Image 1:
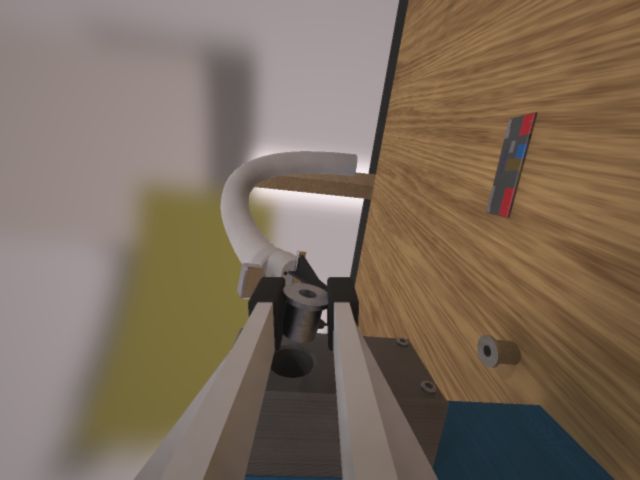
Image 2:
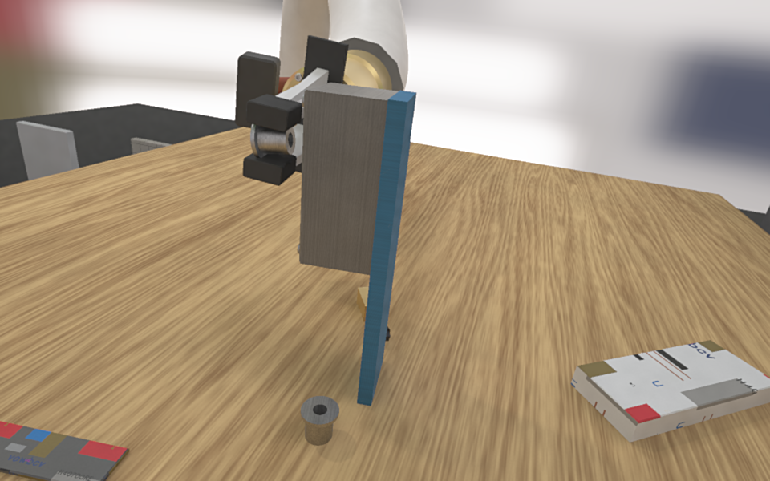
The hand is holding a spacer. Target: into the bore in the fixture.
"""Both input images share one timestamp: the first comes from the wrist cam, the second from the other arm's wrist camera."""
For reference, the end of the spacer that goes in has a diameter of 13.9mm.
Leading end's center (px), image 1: (298, 331)
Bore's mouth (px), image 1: (291, 359)
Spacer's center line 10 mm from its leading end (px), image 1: (304, 308)
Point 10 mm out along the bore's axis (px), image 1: (294, 337)
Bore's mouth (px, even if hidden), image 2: (315, 139)
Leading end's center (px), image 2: (290, 139)
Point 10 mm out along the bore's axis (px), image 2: (295, 137)
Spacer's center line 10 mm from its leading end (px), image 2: (270, 139)
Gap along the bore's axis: 12.5 mm
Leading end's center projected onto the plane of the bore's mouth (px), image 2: (315, 143)
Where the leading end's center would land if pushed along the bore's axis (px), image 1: (296, 359)
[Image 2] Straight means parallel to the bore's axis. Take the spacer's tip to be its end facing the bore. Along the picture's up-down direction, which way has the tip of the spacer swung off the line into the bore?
Upward
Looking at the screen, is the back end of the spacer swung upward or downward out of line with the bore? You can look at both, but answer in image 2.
downward
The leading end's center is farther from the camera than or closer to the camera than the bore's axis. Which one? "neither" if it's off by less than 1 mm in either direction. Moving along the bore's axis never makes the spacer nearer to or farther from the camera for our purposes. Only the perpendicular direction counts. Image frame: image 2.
neither
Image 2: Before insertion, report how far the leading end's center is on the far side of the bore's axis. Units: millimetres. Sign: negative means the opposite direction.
0.1
